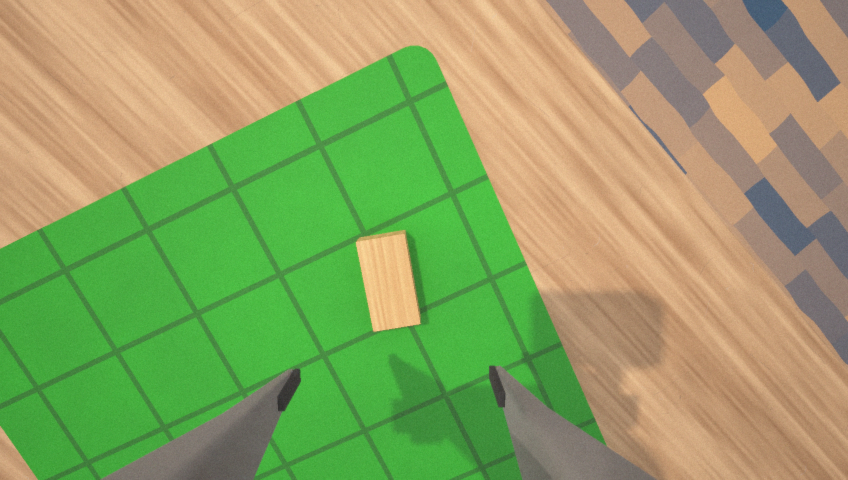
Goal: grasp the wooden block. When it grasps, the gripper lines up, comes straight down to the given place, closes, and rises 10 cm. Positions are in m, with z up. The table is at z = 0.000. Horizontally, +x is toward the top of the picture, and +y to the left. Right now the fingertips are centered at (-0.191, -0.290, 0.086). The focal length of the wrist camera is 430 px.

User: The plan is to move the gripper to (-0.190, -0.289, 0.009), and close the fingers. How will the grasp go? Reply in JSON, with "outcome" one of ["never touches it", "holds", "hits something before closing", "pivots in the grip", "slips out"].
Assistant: {"outcome": "holds"}

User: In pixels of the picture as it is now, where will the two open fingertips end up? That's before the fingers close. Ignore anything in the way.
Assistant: (335, 307) and (463, 305)

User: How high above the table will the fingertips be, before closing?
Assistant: 0.009 m
